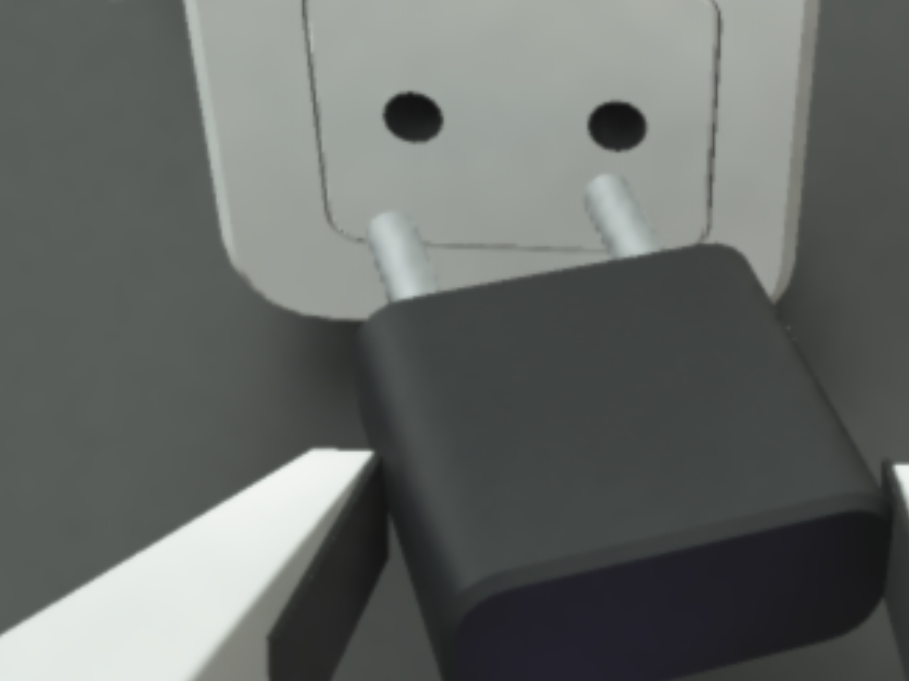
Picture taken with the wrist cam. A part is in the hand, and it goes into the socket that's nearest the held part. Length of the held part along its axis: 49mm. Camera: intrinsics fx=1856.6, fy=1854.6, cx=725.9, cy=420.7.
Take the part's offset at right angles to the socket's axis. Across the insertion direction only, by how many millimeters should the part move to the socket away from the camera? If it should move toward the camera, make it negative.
+1.5 mm
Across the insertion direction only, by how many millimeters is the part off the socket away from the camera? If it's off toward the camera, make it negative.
-1.5 mm
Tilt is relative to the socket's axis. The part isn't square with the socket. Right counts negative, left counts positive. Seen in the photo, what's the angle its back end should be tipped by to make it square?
19.4°
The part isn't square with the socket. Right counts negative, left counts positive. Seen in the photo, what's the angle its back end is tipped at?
-19.4°
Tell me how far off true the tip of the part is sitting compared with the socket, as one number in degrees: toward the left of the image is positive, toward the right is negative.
19.4°
